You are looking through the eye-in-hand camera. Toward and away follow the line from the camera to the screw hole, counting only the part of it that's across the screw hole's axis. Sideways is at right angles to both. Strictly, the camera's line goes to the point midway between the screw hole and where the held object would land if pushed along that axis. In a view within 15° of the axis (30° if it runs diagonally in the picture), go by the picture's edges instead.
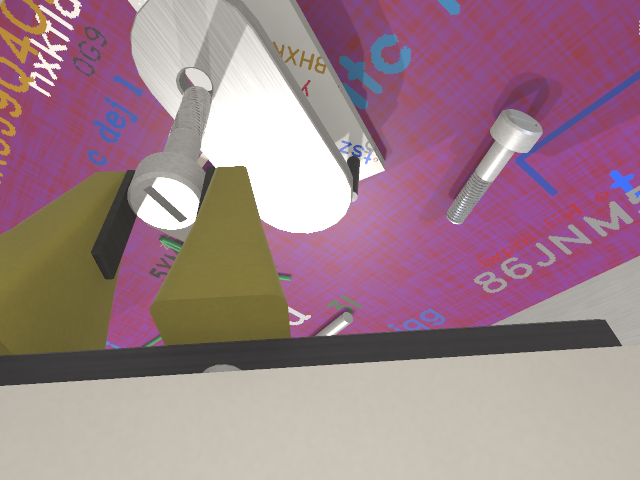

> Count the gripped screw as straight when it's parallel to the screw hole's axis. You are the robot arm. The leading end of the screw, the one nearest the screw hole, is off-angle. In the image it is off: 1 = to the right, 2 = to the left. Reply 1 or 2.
2
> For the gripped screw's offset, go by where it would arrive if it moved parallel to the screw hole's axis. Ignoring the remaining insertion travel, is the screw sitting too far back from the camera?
Yes.
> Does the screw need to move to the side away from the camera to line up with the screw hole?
No
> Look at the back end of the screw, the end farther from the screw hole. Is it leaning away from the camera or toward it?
Toward it
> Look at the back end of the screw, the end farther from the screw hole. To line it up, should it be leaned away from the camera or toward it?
Away
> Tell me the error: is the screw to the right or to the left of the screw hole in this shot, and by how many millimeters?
To the right, 2.6 millimeters
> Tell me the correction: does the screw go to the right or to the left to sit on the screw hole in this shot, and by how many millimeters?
To the left, 2.6 millimeters
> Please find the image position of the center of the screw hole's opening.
(194, 85)
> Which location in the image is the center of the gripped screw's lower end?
(198, 98)
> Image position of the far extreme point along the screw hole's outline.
(187, 96)
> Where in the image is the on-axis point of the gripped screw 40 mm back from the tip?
(172, 183)
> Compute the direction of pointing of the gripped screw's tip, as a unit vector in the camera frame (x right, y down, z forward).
[-0.07, -0.69, 0.72]
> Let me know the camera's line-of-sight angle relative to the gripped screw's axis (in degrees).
28 degrees
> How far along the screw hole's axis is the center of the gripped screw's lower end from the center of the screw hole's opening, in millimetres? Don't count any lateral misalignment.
1.8 mm
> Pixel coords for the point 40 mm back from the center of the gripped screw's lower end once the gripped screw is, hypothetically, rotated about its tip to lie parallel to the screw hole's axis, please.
(140, 185)
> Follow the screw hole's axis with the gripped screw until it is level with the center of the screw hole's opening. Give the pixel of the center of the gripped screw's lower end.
(199, 95)
